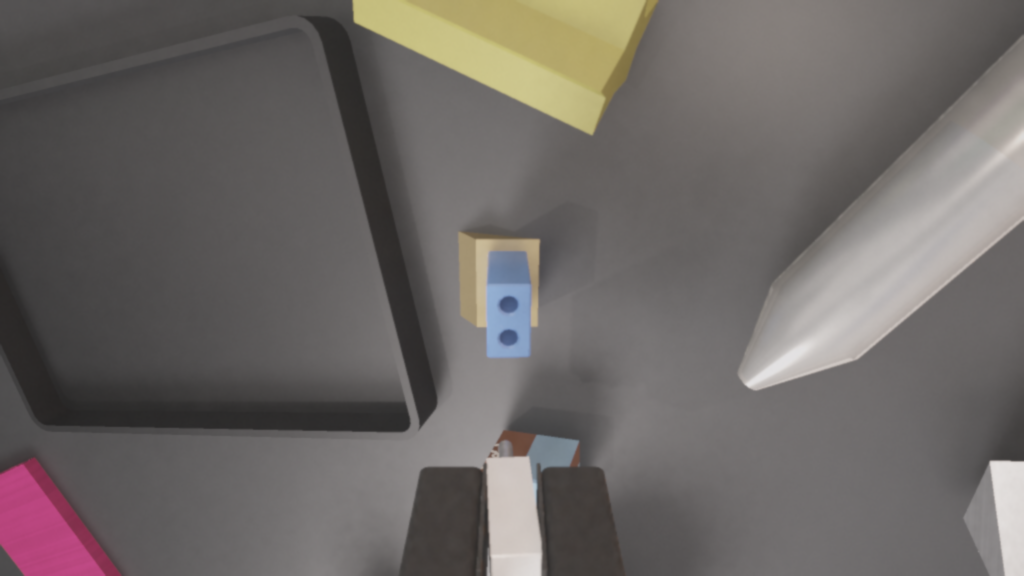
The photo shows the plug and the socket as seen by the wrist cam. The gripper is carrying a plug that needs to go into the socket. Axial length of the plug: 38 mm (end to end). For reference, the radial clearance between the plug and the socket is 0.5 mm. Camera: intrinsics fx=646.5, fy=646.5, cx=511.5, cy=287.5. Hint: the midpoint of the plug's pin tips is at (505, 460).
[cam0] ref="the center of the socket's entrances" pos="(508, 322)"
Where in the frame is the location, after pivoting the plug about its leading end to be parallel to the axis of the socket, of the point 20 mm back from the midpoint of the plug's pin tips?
(506, 521)
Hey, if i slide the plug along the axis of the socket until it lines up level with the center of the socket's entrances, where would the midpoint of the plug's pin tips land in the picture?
(505, 450)
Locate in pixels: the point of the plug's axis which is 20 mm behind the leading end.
(510, 521)
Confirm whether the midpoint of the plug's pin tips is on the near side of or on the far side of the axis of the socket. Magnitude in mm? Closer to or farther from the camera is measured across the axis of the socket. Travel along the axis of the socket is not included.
33.5 mm to the far side
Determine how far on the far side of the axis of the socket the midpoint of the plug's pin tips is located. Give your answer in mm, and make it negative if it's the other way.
+33.5
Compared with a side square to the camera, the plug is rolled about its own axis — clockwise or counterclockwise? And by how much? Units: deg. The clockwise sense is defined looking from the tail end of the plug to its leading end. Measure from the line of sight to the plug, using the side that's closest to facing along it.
4 degrees clockwise
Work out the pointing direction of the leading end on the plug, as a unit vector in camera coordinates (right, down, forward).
[-0.06, -0.38, 0.92]
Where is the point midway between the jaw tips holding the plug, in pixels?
(512, 505)
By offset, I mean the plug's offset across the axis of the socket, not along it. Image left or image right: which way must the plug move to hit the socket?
Image right
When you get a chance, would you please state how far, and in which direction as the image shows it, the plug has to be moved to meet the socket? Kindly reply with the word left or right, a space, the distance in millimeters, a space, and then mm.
right 1.6 mm
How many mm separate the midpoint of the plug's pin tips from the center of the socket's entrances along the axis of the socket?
4.0 mm
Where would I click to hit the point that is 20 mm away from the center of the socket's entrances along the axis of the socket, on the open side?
(510, 366)
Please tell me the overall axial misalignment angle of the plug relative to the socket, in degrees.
2
